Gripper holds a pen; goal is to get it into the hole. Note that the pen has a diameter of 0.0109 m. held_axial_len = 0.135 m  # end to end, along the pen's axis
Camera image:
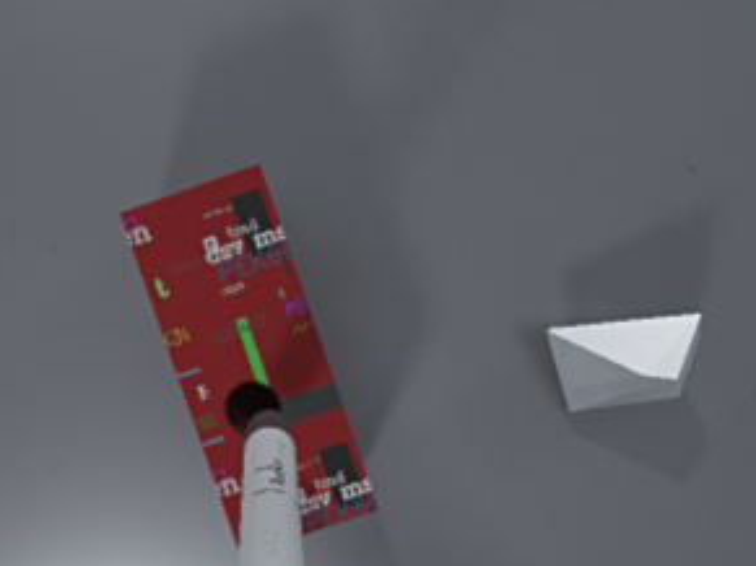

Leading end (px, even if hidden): (269, 431)
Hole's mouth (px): (252, 409)
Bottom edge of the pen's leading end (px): (269, 449)
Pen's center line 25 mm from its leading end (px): (270, 469)
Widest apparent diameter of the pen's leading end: 38 px
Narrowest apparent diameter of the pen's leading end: 36 px
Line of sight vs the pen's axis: 18.6°
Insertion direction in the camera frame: [0.02, -0.07, 1.00]
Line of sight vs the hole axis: 6.6°
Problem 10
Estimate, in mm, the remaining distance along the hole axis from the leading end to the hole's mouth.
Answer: Hard to tell when looking along the axis: about 2 to 28 mm. A look from the side would help.
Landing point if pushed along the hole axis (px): (270, 424)
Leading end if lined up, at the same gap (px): (250, 415)
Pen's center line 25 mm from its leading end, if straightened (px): (267, 447)
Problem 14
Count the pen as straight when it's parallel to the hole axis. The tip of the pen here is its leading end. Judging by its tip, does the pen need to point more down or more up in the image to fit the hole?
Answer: down
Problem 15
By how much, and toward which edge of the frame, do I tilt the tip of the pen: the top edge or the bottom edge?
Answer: 11.0° toward the bottom edge
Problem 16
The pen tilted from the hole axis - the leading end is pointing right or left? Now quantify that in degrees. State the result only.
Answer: 1.3° left
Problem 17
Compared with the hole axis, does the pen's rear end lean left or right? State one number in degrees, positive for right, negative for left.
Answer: 1.3
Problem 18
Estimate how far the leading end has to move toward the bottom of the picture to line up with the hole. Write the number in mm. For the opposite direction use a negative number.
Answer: -3.7
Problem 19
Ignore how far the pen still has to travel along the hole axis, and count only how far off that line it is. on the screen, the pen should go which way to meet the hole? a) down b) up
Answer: b
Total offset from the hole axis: 5.7 mm
